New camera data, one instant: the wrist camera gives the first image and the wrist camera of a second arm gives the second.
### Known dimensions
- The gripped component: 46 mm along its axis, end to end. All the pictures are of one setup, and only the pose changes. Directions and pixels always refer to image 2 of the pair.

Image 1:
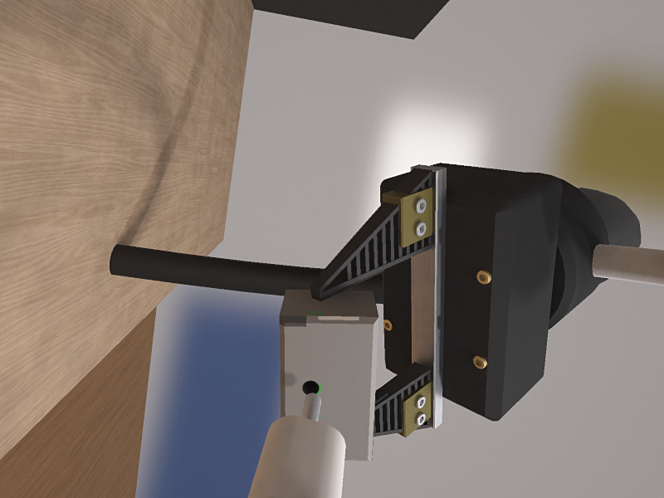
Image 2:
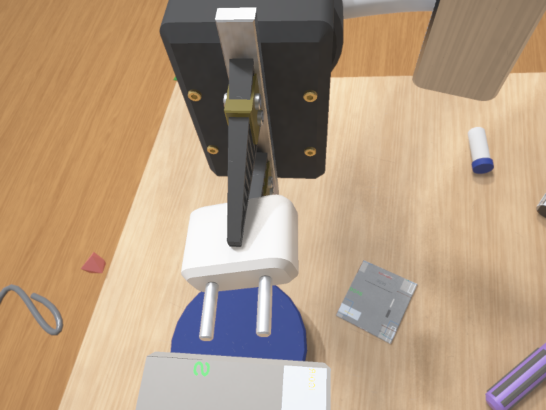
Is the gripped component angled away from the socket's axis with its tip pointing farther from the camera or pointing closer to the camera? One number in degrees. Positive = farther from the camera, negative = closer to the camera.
-5.2
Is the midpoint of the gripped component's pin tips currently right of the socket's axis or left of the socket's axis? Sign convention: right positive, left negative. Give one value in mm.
2.8
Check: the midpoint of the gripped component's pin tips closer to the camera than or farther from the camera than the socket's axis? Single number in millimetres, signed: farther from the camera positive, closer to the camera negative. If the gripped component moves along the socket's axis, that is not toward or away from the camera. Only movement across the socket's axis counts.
0.8
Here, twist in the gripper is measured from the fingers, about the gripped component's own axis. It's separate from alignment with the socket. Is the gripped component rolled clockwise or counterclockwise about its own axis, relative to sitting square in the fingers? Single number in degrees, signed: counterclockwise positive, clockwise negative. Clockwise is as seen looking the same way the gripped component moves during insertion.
-14.8
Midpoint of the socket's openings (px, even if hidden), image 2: [221, 364]
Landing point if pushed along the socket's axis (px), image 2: [230, 366]
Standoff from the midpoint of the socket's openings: 8.2 mm

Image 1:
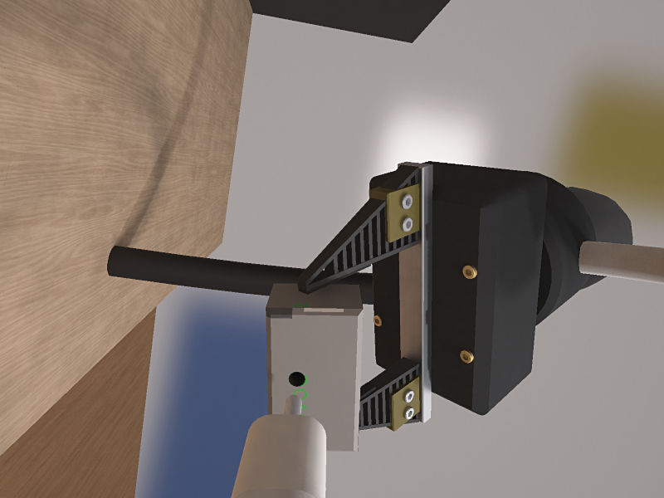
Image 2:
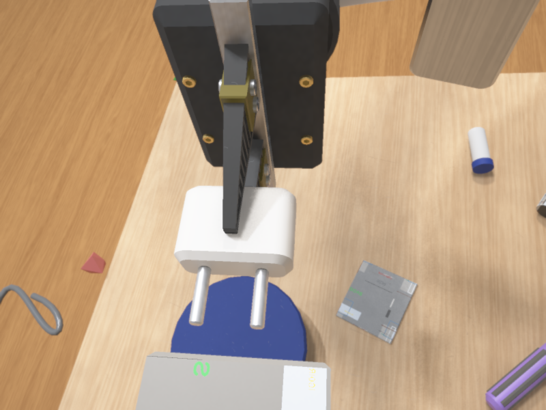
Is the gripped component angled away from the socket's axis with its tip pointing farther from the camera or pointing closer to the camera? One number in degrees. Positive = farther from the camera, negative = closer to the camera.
0.0
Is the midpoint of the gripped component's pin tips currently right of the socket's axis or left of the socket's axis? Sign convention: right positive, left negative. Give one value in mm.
0.0
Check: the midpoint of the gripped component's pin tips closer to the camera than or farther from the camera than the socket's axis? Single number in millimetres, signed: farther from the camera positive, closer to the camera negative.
0.0
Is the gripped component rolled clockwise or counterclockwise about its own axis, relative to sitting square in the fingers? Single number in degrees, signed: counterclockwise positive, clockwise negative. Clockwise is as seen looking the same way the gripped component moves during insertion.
0.0
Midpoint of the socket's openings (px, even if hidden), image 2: [221, 364]
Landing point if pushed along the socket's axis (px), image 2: [221, 364]
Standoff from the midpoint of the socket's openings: 11.1 mm

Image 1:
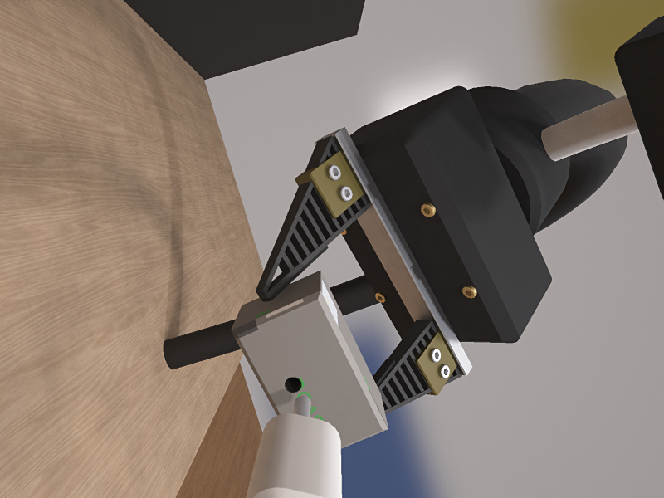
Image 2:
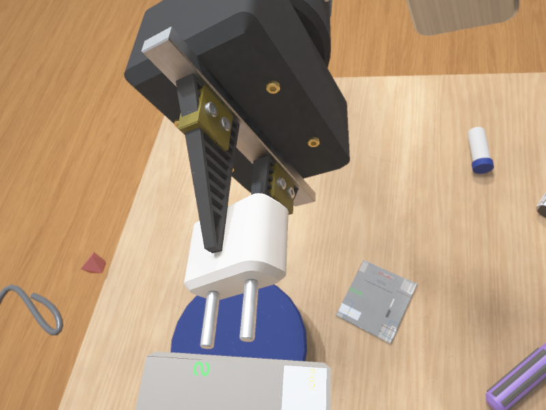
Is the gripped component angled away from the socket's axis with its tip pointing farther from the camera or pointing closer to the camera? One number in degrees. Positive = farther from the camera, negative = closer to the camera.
-2.3
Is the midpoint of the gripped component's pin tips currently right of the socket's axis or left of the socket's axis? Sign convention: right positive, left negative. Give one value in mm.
0.6
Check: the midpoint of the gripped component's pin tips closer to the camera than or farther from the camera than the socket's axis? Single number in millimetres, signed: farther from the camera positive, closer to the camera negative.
3.8
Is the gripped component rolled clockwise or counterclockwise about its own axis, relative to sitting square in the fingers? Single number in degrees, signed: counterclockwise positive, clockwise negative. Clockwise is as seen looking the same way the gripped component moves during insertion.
-14.0
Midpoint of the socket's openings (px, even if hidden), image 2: [221, 364]
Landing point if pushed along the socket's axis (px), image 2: [223, 366]
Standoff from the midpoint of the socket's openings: 6.6 mm

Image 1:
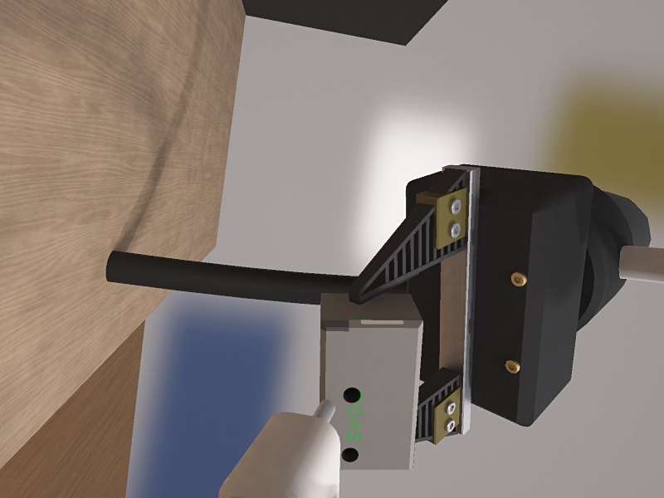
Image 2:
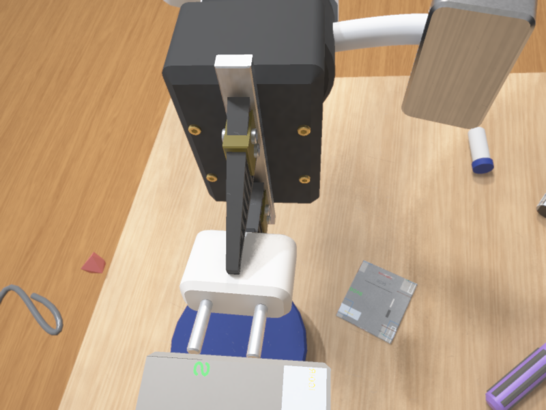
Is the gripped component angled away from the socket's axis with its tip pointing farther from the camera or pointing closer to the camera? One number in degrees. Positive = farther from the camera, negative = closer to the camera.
-16.4
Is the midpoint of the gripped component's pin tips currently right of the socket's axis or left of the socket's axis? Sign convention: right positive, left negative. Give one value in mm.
0.1
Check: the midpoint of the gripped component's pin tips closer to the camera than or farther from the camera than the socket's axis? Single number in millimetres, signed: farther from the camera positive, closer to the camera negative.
6.7
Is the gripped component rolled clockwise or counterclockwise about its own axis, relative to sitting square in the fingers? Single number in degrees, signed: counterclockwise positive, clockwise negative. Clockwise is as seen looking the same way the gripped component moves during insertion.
-0.2
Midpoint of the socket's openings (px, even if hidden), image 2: [221, 364]
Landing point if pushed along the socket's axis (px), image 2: [221, 367]
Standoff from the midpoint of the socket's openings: 3.6 mm

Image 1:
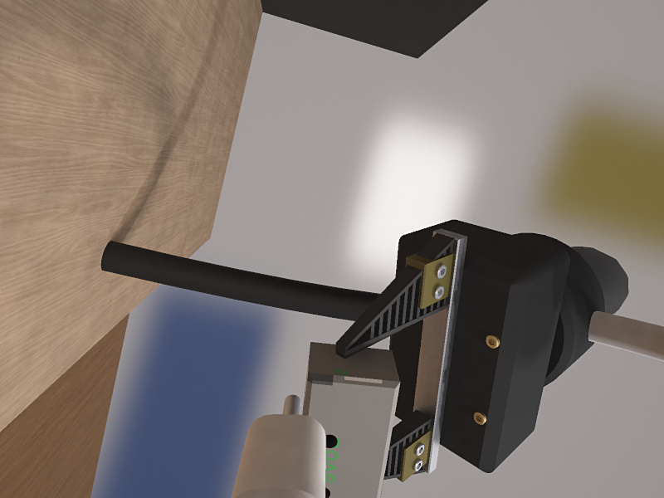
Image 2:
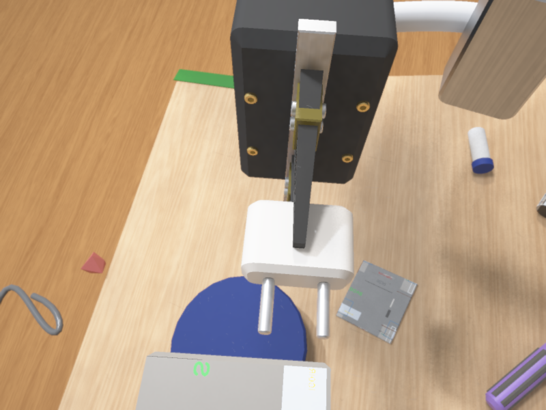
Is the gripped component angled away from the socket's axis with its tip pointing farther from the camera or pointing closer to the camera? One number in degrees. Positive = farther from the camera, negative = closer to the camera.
0.0
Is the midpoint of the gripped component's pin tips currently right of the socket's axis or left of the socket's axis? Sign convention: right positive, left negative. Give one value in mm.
21.4
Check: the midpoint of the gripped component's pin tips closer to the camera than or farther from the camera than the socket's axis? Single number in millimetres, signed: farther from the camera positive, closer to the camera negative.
8.7
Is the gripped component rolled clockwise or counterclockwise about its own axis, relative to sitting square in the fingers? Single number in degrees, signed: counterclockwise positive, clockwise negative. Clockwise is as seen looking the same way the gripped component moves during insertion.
0.0
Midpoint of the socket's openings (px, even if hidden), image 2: [221, 364]
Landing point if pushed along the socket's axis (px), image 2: [291, 374]
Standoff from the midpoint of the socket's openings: 11.8 mm
